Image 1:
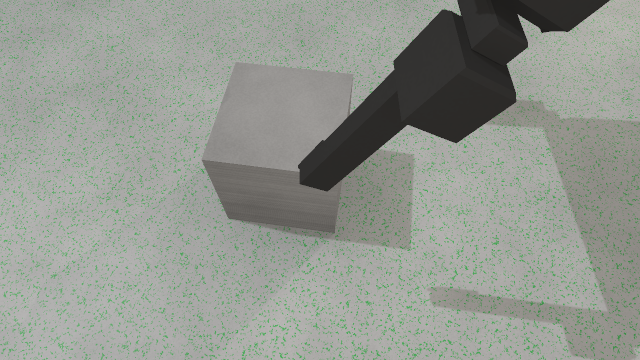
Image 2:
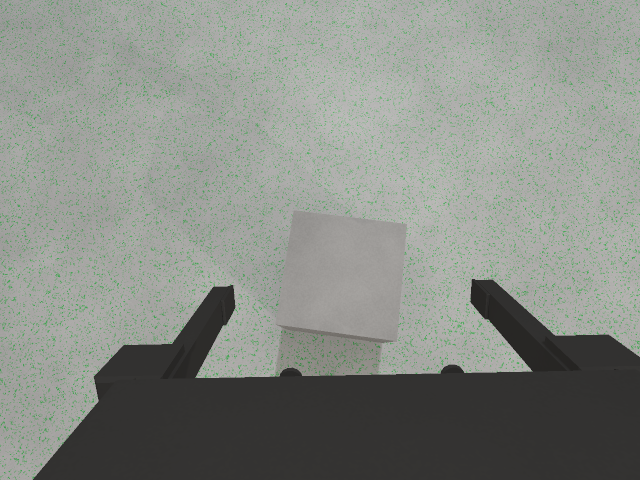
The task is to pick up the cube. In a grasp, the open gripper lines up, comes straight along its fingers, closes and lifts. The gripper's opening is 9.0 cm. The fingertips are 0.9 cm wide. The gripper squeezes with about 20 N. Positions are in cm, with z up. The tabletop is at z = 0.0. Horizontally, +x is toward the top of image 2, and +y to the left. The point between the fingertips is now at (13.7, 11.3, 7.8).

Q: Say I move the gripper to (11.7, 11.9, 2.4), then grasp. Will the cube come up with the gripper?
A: No
